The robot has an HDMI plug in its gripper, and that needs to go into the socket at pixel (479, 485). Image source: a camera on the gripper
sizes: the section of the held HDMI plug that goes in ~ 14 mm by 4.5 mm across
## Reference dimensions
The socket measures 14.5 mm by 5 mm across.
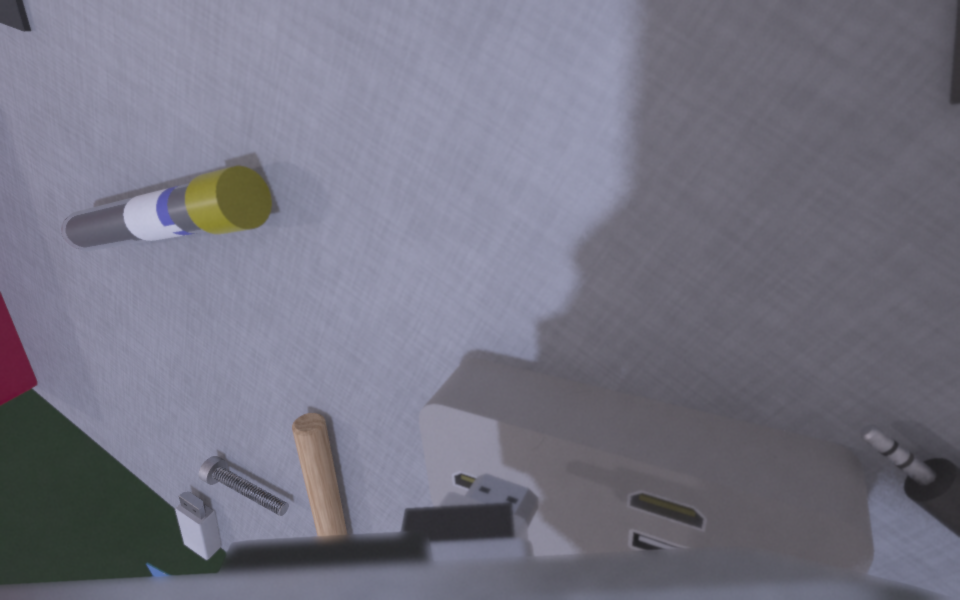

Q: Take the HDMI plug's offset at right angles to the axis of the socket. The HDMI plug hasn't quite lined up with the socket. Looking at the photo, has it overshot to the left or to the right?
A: It has overshot to the right.
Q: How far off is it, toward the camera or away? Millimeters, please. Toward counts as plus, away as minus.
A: +21.6 mm
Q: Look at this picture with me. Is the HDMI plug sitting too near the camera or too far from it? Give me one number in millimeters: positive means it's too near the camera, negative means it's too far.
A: +21.6 mm
